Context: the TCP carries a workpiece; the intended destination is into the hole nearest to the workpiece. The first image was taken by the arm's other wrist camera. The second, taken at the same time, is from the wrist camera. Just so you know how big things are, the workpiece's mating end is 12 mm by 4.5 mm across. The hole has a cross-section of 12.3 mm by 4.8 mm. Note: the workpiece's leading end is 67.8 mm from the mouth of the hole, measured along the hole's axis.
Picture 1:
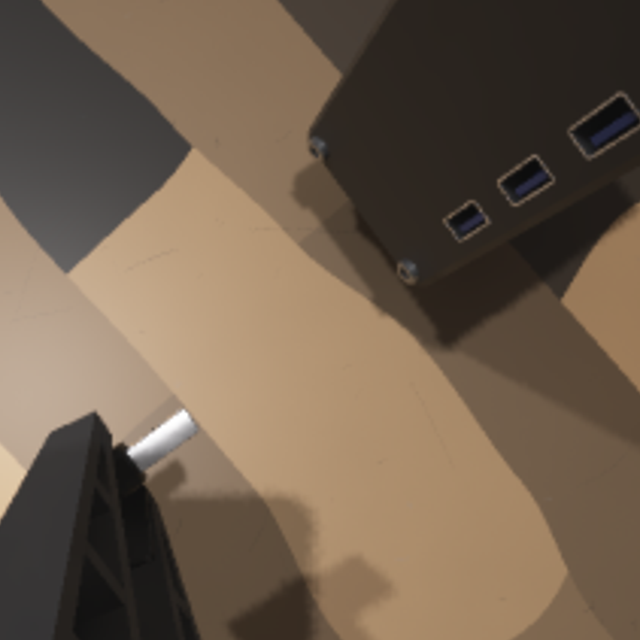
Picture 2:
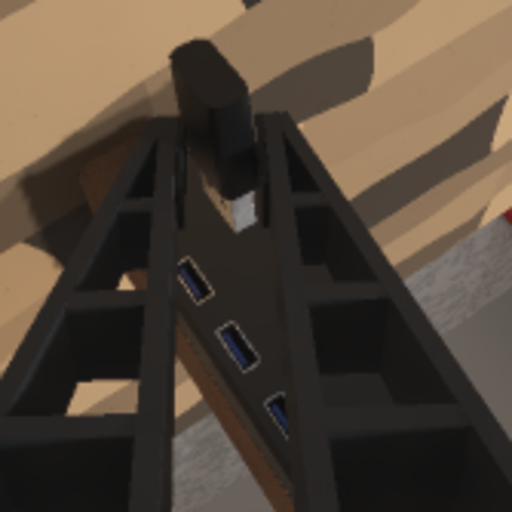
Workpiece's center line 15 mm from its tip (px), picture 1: (120, 470)
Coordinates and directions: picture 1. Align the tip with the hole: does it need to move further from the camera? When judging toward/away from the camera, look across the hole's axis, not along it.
No
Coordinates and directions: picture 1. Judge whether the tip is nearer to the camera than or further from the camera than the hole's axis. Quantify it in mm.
Further, 2 mm
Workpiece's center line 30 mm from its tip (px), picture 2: (211, 98)
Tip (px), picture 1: (190, 418)
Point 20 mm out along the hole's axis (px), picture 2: (236, 316)
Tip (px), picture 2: (229, 205)
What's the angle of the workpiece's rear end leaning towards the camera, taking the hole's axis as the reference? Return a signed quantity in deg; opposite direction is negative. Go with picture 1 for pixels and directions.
-7
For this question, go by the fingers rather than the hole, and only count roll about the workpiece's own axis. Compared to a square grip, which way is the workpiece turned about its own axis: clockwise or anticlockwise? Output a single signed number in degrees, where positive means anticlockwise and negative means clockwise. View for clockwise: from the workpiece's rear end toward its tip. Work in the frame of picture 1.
29
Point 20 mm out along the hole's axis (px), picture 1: (427, 253)
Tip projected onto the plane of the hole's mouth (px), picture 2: (238, 335)
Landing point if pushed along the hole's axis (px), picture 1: (512, 178)
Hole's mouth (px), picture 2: (238, 346)
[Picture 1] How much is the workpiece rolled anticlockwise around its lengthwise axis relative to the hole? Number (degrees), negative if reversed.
-2
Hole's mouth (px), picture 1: (524, 181)
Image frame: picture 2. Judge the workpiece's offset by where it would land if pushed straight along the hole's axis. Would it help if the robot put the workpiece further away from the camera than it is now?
No
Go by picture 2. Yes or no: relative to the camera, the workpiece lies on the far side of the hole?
Yes
